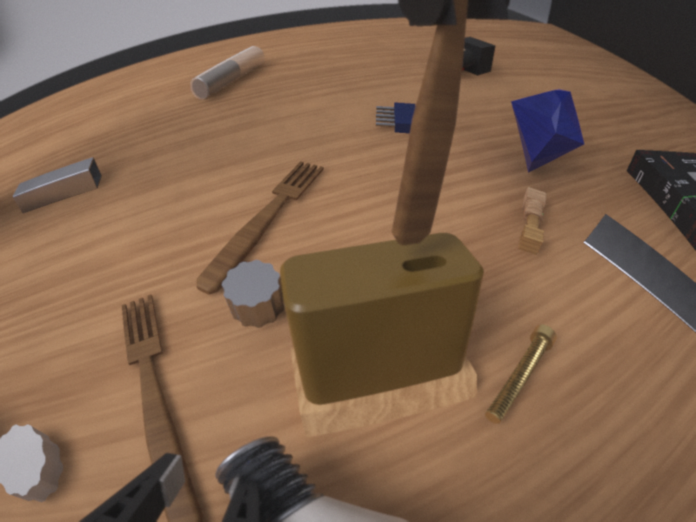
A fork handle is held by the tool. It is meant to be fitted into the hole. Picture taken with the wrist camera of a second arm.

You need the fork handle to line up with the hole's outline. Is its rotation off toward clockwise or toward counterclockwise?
It's off toward counterclockwise.
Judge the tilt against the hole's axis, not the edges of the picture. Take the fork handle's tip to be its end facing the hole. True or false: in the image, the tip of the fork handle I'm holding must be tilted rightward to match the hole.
True
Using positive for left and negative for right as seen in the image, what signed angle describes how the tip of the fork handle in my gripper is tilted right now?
9°
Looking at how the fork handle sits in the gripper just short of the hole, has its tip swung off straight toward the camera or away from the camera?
Its tip has swung 4° toward the camera.
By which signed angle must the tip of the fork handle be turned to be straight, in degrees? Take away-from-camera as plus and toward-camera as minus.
+4°
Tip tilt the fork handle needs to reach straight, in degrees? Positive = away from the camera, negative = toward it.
+4°
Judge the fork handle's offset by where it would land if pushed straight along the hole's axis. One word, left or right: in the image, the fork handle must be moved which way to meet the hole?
right
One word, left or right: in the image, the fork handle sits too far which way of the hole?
left
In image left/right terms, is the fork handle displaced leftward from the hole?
Yes
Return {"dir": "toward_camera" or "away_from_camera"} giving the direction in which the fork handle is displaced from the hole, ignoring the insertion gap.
{"dir": "away_from_camera"}
